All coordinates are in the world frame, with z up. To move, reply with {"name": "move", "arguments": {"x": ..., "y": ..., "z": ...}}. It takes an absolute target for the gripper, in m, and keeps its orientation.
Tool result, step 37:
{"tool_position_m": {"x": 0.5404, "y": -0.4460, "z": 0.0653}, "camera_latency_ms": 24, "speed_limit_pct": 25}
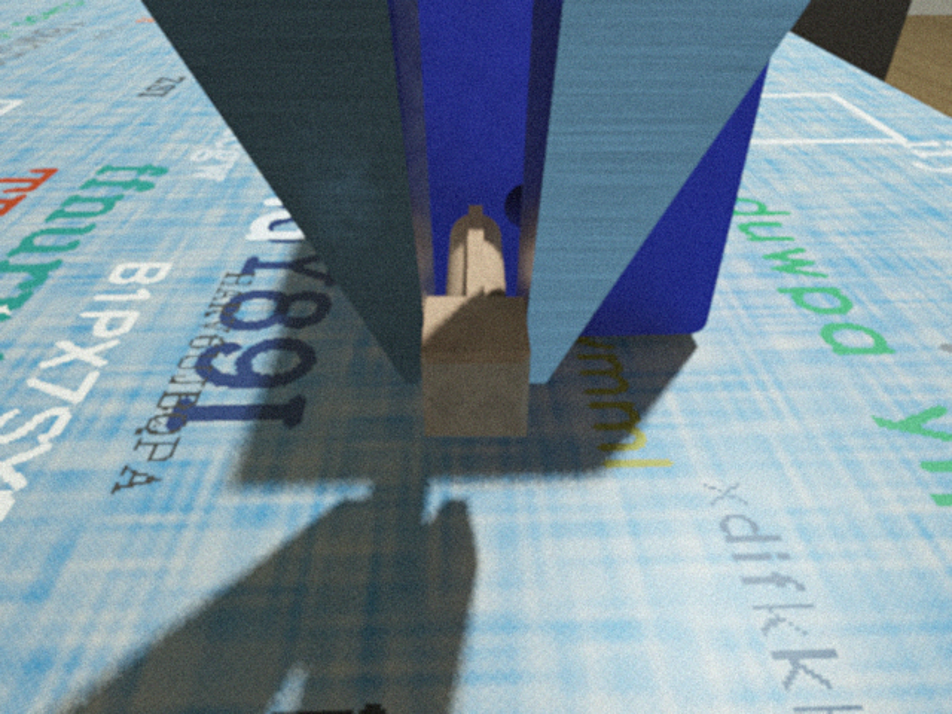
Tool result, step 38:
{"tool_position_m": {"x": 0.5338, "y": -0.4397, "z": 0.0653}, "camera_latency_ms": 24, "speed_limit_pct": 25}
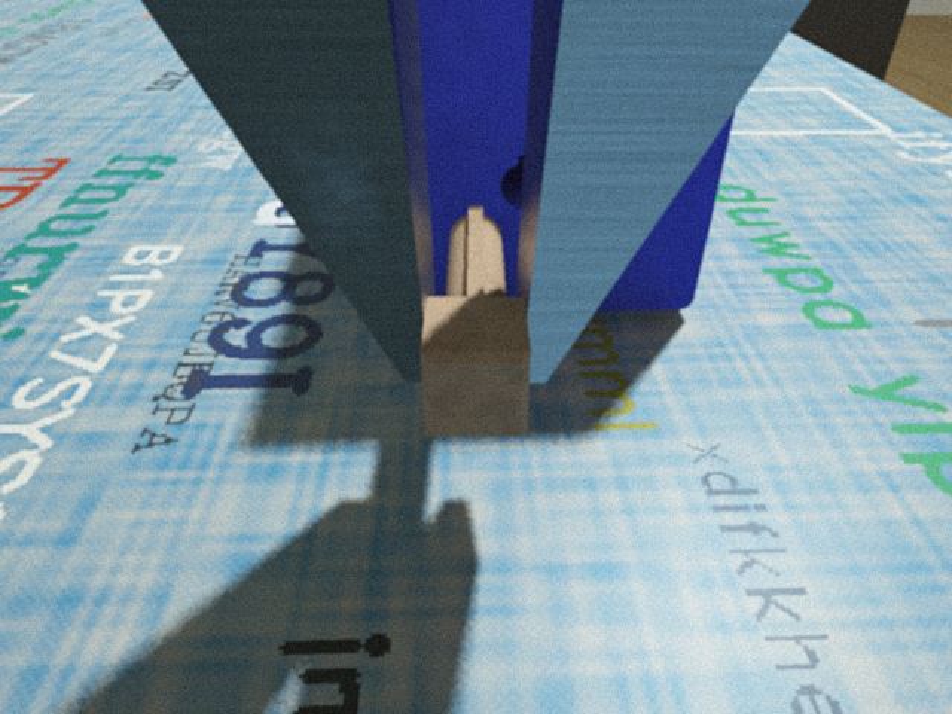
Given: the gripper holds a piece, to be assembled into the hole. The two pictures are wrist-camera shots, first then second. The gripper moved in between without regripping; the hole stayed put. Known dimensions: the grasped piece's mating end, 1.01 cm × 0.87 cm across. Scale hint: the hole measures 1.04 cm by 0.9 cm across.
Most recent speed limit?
25%

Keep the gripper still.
{"name": "move", "arguments": {"x": 0.5338, "y": -0.4397, "z": 0.0653}}

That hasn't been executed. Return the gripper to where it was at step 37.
{"name": "move", "arguments": {"x": 0.5404, "y": -0.4460, "z": 0.0653}}
